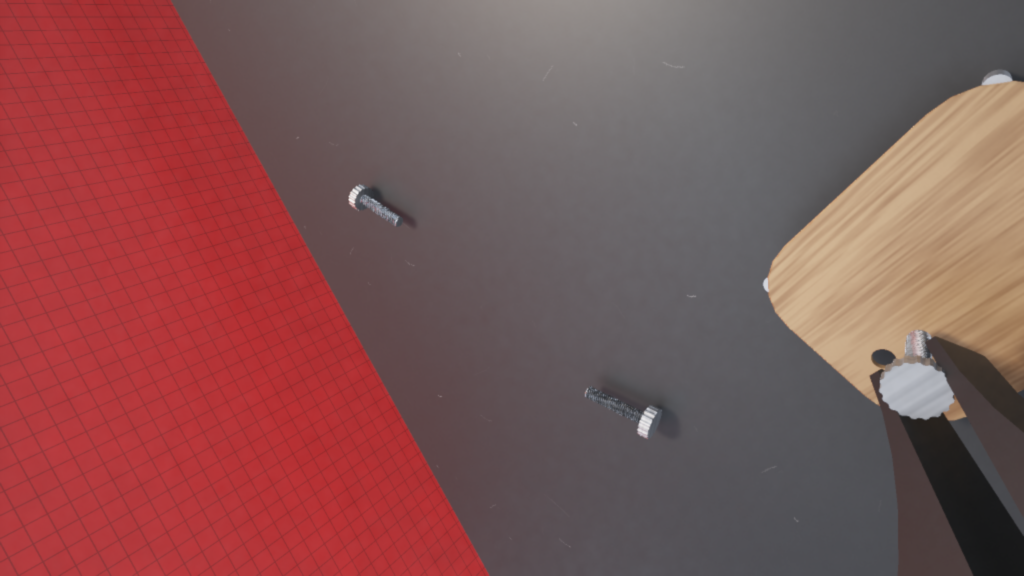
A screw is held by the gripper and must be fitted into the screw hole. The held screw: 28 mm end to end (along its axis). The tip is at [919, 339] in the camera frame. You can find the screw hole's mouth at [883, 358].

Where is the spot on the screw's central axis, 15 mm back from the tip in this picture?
[917, 364]

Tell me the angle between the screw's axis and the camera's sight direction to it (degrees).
20.9

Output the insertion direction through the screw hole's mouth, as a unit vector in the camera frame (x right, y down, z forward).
[0.61, -0.34, 0.71]

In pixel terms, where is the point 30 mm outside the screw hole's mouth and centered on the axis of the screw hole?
[863, 418]

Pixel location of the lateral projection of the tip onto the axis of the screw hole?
[880, 368]

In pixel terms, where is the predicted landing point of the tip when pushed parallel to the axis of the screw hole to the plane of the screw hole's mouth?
[921, 329]

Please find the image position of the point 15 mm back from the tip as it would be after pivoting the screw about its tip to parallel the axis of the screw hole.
[912, 367]

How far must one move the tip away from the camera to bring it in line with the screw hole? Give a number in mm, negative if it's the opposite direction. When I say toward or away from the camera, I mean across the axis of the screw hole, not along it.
10.1

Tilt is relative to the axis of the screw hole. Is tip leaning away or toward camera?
away

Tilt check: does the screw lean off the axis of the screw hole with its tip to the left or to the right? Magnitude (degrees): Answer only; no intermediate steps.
2.7 degrees left

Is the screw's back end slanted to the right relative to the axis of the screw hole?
yes

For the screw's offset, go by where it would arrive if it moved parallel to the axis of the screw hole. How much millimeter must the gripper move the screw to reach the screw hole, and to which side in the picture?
5.7 mm to the left

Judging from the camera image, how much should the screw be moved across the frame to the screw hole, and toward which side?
5.7 mm toward the left

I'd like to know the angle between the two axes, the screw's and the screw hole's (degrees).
4.7
